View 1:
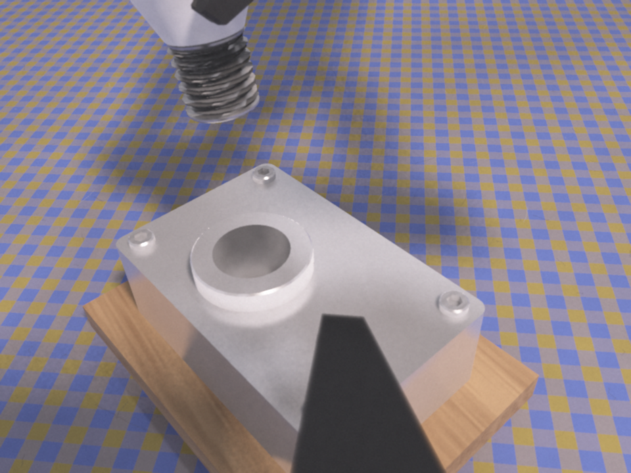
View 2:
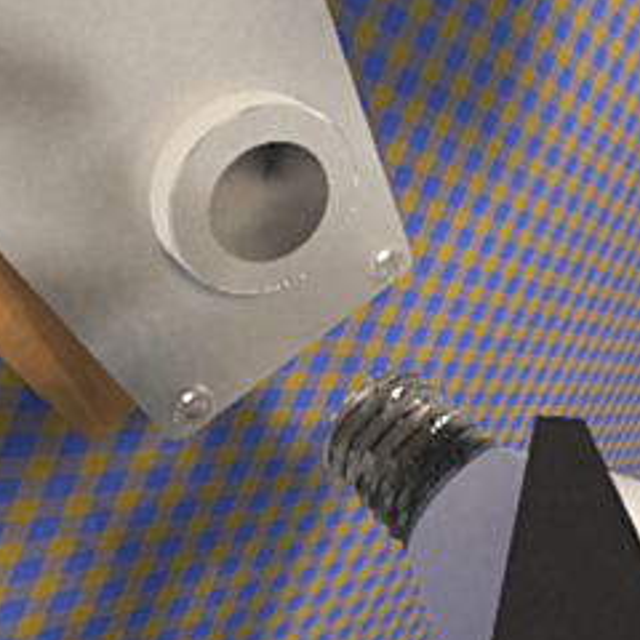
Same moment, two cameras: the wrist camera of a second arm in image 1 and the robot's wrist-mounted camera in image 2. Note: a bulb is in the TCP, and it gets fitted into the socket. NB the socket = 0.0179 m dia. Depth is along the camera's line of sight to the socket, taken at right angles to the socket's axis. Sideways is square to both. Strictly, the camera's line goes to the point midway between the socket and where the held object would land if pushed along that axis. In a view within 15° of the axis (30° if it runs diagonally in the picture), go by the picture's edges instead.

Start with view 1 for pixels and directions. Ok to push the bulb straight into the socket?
No. Swing the bulb's rear end 5° to the right and 7° nearer to the camera, pivoting on its leading end. Move the bulb 1.1 mm to the right and 19.1 mm nearer to the camera. Then guide it straight in.
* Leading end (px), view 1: [224, 107]
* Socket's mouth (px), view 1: [251, 250]
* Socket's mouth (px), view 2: [272, 203]
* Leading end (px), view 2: [370, 417]
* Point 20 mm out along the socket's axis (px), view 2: [358, 266]
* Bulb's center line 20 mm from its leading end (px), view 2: [479, 520]
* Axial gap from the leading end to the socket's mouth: 26.2 mm
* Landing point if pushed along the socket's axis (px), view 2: [265, 322]
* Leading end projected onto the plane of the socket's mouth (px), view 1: [238, 200]
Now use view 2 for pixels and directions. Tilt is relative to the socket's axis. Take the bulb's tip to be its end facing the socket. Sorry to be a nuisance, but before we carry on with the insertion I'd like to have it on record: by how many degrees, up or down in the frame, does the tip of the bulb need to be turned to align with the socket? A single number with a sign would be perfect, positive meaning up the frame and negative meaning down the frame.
-2°
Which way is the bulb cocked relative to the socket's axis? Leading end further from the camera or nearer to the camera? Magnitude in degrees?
Nearer, 9°
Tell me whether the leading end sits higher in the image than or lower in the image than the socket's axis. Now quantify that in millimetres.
Lower, 13.5 mm
